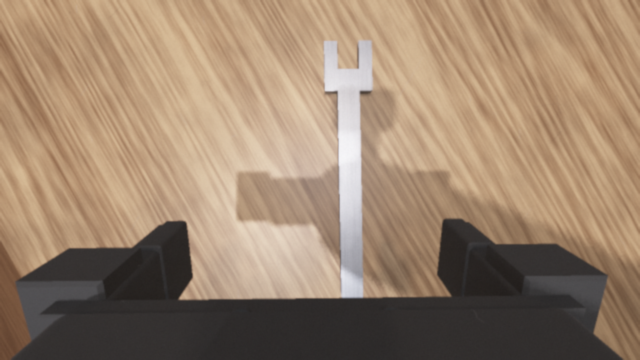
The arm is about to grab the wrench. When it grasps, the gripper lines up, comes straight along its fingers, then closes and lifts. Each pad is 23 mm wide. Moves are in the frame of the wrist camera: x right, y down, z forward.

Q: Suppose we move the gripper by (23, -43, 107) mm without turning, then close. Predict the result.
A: It's held firmly, and lifts cleanly.

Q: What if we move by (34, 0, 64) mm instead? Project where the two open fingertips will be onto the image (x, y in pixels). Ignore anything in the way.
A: (289, 226) and (455, 225)

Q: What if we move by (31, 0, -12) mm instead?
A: (261, 257) and (535, 255)

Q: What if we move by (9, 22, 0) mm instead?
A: (212, 305) and (460, 302)

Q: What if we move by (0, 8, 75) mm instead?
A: (238, 236) and (395, 235)
